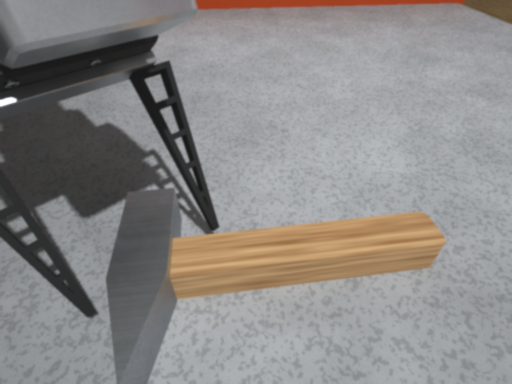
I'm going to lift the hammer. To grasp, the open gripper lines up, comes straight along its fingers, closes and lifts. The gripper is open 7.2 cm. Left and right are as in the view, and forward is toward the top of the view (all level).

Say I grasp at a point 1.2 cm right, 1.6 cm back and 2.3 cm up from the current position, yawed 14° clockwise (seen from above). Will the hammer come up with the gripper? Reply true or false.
false
